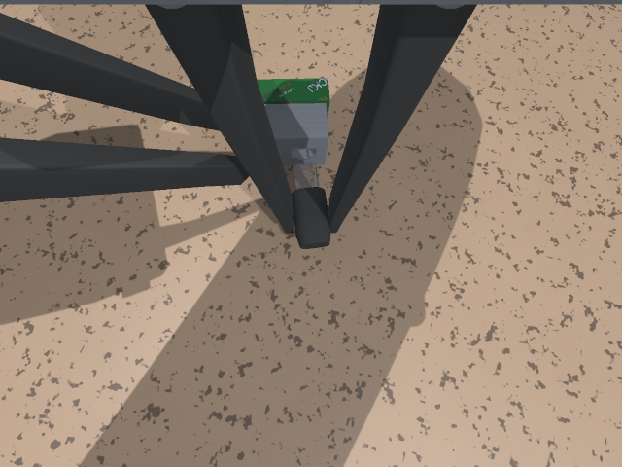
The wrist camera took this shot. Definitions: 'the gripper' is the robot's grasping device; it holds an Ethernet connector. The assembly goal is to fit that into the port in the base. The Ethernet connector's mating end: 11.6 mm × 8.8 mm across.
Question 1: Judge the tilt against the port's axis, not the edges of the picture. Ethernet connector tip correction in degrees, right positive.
3.8
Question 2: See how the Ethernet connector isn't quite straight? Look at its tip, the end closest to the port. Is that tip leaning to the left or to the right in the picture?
Left
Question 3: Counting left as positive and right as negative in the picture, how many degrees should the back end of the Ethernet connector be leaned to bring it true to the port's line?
3.8°
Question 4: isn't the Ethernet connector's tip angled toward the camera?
yes
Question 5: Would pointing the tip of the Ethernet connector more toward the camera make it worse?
Yes
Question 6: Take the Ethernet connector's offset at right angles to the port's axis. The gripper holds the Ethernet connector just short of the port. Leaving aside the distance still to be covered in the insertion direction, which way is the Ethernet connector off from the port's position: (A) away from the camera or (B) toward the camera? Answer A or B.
B
